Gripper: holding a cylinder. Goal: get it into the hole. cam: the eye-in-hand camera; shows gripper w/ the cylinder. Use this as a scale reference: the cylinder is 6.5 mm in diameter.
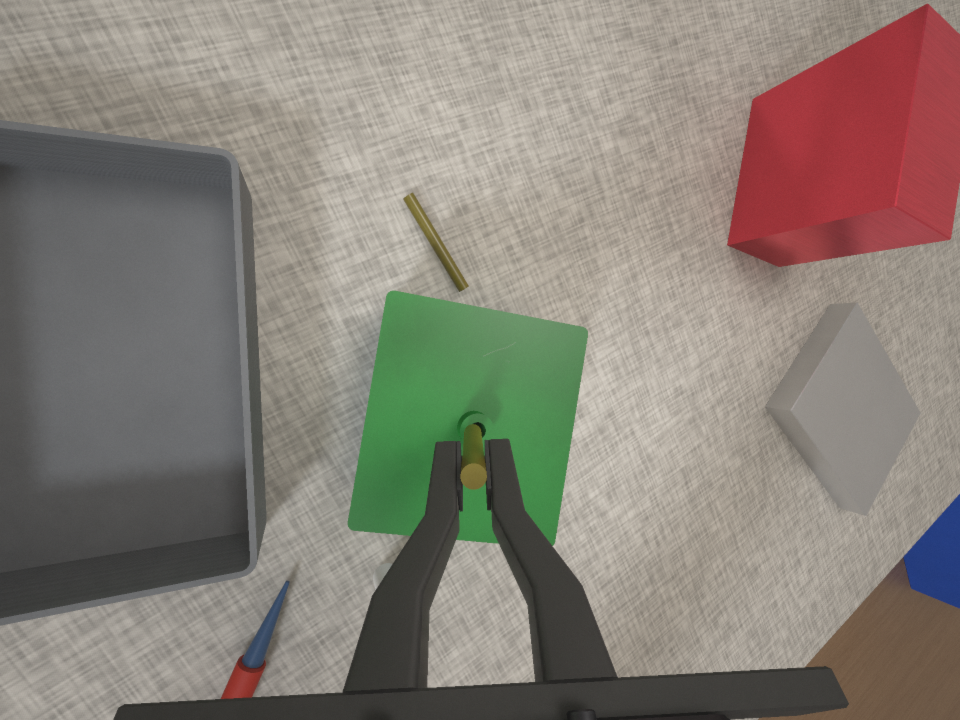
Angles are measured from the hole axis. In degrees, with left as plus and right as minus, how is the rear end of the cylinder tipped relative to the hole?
+9°

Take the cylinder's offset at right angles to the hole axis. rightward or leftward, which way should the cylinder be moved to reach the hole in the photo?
rightward

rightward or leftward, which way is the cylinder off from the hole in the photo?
leftward
